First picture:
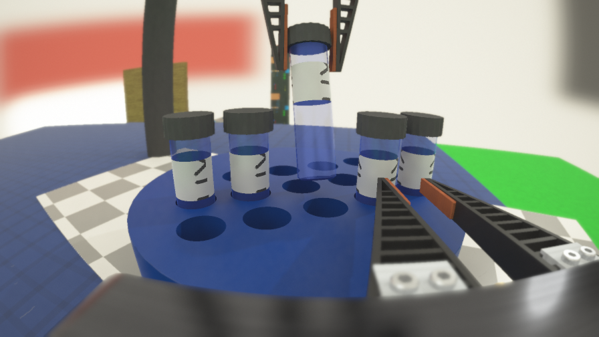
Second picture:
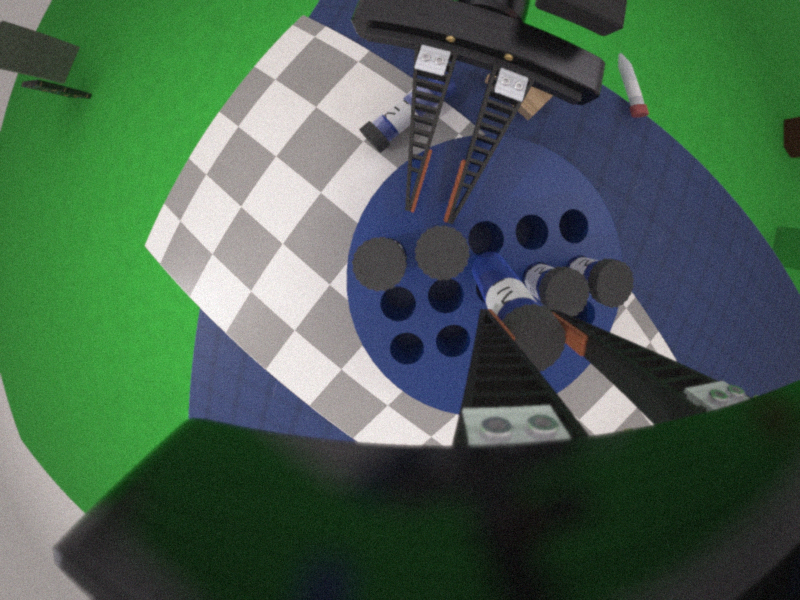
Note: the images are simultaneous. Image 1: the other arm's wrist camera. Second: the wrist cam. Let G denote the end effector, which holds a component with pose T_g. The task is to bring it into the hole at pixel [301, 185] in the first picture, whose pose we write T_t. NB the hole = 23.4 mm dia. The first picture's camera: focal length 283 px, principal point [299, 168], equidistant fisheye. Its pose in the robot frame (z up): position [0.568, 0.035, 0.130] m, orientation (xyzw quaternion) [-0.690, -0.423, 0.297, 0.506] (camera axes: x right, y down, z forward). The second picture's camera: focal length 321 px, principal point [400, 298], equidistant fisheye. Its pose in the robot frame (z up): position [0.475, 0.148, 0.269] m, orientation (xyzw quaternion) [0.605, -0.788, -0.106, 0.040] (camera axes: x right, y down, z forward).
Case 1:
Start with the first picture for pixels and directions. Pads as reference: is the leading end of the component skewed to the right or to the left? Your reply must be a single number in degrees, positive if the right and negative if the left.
2
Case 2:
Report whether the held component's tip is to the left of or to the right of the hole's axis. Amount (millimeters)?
9.1 mm right
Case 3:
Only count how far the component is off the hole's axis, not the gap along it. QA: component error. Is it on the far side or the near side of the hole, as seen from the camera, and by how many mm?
Near side, 11.9 mm
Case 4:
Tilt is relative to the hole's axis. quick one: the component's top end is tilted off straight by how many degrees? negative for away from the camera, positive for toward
-13°
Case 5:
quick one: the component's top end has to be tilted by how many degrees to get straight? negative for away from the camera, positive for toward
+13°
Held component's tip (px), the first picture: [316, 178]
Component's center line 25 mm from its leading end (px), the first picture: [314, 133]
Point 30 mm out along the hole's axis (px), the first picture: [302, 137]
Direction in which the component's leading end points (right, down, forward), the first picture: [0.06, 0.99, 0.09]
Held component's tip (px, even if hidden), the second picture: [488, 268]
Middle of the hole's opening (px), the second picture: [493, 287]
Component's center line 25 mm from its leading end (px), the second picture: [498, 284]
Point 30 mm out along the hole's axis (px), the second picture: [504, 297]
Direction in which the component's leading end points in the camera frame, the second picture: [0.03, -0.44, 0.90]
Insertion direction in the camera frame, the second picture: [0.07, -0.22, 0.97]
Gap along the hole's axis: 9.7 mm
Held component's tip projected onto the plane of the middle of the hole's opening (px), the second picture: [485, 266]
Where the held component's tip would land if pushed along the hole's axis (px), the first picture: [316, 194]
